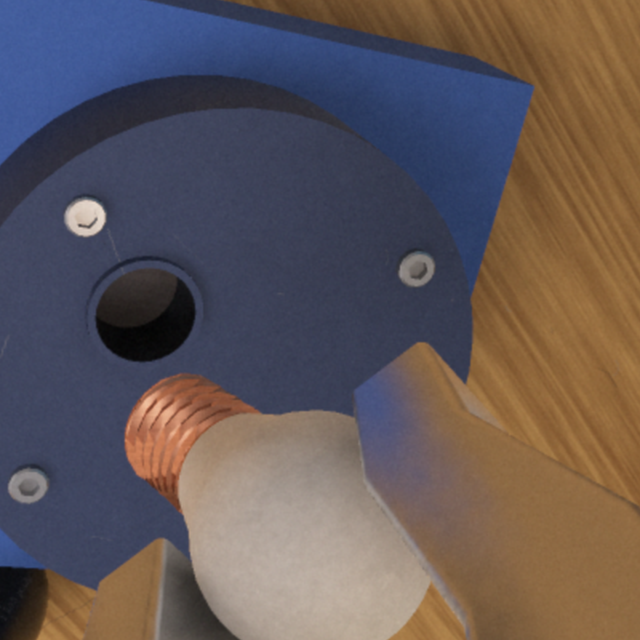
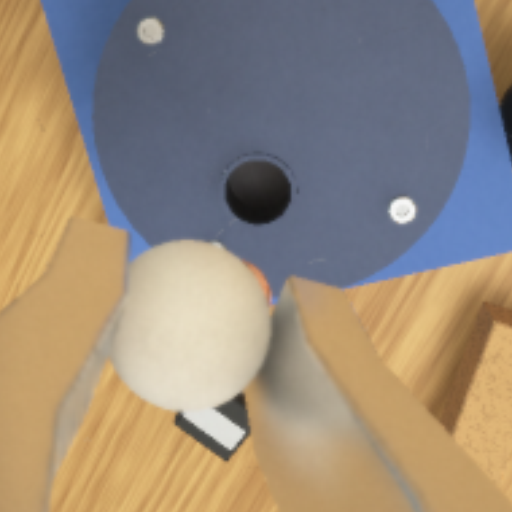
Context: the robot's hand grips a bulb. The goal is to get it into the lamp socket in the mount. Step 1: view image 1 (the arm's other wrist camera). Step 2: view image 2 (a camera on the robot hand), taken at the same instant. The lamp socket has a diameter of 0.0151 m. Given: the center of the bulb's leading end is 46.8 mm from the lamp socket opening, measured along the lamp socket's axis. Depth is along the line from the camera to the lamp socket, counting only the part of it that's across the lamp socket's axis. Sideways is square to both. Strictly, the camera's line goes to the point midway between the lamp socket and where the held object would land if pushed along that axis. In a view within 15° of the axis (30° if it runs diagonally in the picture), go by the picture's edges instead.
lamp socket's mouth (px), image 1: (146, 315)
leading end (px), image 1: (176, 427)
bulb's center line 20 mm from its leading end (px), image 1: (264, 496)
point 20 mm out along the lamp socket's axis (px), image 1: (172, 369)
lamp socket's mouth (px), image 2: (257, 192)
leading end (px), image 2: (234, 296)
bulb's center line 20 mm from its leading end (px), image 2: (204, 314)
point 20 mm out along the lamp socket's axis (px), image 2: (253, 217)
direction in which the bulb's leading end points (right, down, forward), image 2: [0.28, 0.03, 0.96]
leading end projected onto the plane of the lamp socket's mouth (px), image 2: (248, 221)
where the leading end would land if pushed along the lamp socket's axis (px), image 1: (111, 286)

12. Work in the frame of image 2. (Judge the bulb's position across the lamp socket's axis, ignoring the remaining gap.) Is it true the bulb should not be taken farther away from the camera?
Yes

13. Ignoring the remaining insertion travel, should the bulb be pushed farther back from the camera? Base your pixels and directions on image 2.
No.

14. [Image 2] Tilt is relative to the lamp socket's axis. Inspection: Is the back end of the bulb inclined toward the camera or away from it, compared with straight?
The back end is inclined 11° toward the camera.

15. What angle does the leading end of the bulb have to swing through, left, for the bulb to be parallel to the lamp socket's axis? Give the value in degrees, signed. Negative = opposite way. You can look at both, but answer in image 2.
+12
